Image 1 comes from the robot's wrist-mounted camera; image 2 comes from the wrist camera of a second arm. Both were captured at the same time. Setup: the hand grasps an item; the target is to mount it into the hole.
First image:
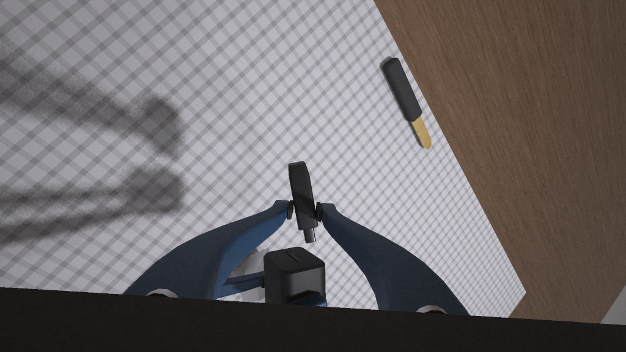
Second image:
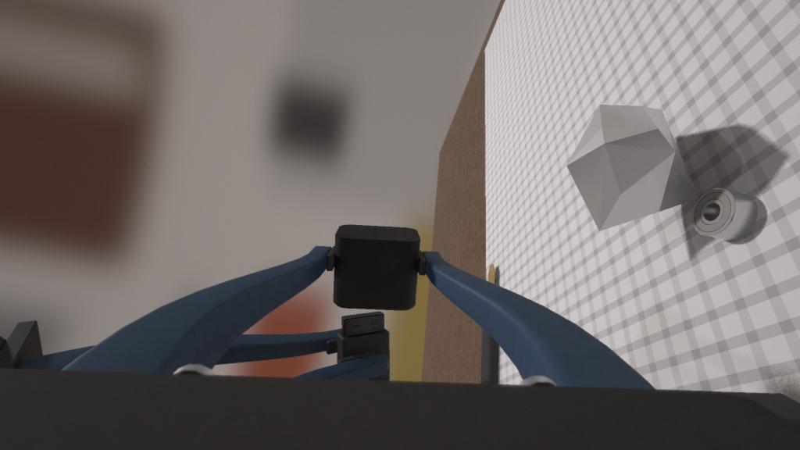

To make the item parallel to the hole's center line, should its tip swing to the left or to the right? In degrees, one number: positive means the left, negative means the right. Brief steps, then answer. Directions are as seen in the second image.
Tip at (363, 314)
10 mm back along its center line: (363, 337)
If it were straight, that would be at (362, 336)
The difference has a component of 1.3 px to the right
At about 2.28 px/mm, that's 1.3 / 2.28 = 0.6 mm
Its tail end leans asin(0.6 / 10) = 3° that way, so its tip points to the left
Final answer: -3
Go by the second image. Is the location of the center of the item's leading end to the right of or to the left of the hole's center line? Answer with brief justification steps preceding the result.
Tip at (363, 314), hole at (379, 297)
Gap along the axis ≈ 11.0 mm
Pushed straight in, it lands at (364, 291)
Its miss has a component of 15.2 px to the left
Scale that way ≈ 2.36 px/mm
Offset = 15.2 / 2.36 = 6.4 mm
Final answer: Left
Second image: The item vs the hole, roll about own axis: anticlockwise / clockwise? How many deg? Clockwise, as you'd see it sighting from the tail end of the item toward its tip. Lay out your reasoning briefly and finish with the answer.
Across its tip, its midline runs from (342, 317) to (382, 312)
Matched to the hole, that would run from (341, 315) to (384, 314)
So it's rolled about 22° clockwise
Final answer: Clockwise, 22 degrees
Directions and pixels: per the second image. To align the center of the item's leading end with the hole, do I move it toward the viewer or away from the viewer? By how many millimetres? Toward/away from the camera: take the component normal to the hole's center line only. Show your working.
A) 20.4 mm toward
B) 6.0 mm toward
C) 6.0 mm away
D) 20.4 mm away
The second image: tip at (363, 314), hole at (379, 297)
The first image: tip at (309, 237), hole at (294, 255)
Let g be the gap along the axis, d the offset away from the second image's camera, and s the offset to the right in the second image
s ≈ -6.5 mm
In the second image it looks 8.0 mm out along the axis: 0.93 g - 0.37 d - 0.01 s = 8.0
In the first image it looks 8.1 mm across the axis (right is positive): 0.92 d - 0.4 s = 8.1
Solving: g = 10.9 mm, d = 6.0 mm
Final answer: B
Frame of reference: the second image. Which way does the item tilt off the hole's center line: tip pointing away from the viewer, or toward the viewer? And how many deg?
Away, 8 degrees
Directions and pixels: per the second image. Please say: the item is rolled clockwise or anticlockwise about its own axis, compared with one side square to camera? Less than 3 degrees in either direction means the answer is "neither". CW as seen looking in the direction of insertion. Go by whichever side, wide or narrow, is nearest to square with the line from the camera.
Clockwise
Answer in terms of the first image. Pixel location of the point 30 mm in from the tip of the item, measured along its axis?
(299, 181)
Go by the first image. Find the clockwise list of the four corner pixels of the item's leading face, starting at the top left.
(303, 233), (312, 231), (316, 241), (305, 243)
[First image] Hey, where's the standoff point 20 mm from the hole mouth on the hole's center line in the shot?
(293, 219)
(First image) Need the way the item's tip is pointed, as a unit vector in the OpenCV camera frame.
[0.17, 0.98, 0.12]
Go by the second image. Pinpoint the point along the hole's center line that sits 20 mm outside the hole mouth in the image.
(376, 341)
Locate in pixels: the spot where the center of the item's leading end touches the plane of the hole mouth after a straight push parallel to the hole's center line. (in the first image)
(309, 257)
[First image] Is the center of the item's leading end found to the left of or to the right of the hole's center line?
Right
